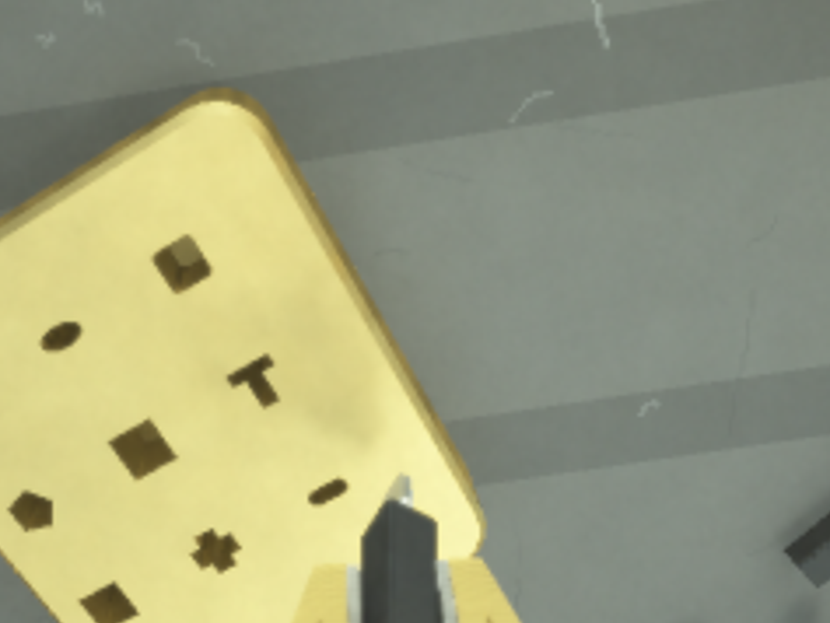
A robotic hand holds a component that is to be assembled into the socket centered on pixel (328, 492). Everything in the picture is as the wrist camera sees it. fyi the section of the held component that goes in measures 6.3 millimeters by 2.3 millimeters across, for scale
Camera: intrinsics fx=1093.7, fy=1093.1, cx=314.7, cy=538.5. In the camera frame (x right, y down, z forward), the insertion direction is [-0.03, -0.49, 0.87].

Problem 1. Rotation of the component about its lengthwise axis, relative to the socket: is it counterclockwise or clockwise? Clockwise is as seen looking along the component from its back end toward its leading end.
Counterclockwise

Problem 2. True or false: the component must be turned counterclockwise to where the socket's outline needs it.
False

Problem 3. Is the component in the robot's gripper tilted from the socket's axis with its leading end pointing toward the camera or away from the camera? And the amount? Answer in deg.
Toward, 1.3°

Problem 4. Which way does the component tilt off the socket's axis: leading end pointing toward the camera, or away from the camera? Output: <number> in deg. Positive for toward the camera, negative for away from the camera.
1.3

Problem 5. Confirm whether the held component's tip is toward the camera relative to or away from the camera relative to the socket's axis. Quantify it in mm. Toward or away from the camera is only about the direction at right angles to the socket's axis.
Toward, 4 mm

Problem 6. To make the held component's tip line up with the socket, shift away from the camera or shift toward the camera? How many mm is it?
Away, 4 mm

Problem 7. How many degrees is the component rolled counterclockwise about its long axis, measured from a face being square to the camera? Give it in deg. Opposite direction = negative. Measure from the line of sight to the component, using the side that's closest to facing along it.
-30.2

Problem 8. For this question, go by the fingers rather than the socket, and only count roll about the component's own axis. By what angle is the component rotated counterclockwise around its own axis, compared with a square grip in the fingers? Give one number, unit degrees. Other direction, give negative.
-30.5
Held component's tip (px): (397, 483)
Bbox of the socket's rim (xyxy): [308, 478, 348, 506]
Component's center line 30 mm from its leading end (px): (400, 596)
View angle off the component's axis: 28.3°
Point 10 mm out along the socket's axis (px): (330, 522)
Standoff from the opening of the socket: 9 mm
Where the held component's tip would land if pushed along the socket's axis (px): (391, 457)
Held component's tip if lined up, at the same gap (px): (330, 520)
